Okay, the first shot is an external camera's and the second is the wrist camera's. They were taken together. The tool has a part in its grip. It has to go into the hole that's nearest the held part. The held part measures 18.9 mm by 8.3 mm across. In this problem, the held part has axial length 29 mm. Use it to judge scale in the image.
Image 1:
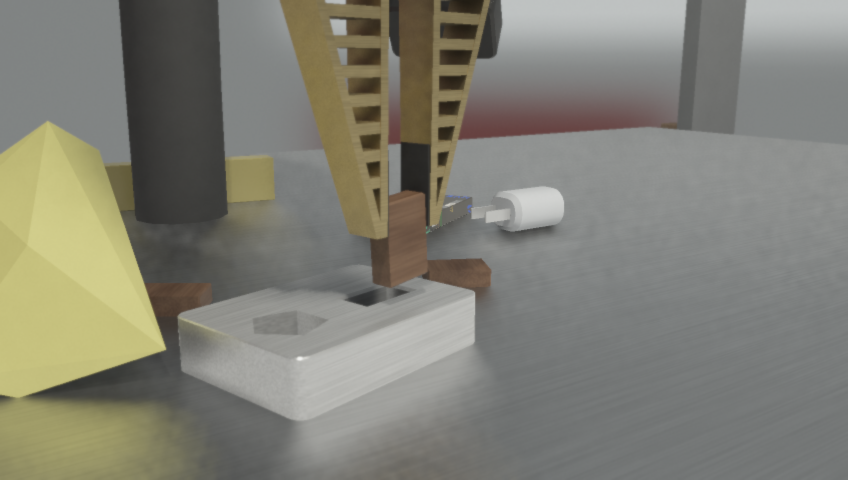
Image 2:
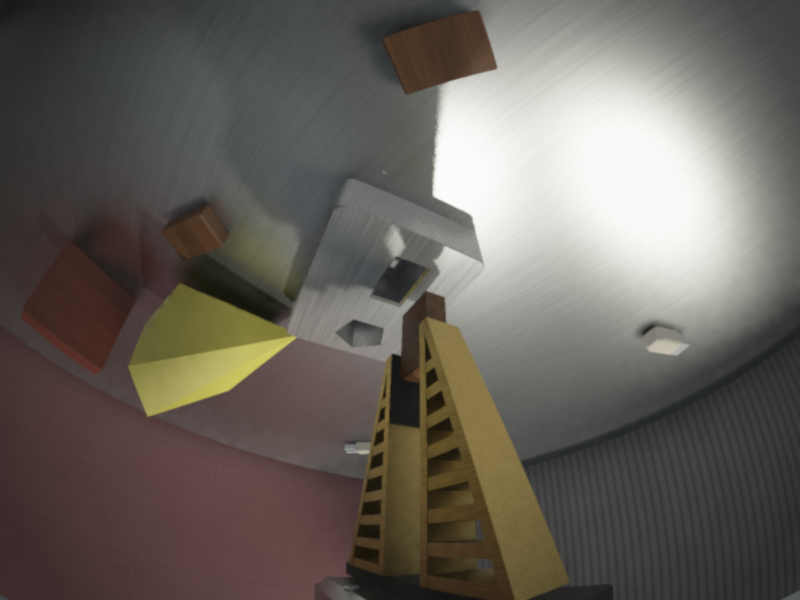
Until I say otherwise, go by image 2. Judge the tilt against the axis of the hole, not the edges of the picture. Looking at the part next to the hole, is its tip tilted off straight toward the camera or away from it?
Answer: Its tip is tilted off toward the camera.
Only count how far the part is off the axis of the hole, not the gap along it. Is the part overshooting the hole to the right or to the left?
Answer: right
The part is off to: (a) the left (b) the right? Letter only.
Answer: b
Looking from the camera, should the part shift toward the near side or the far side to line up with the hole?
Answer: Near side
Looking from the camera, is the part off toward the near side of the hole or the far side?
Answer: Far side
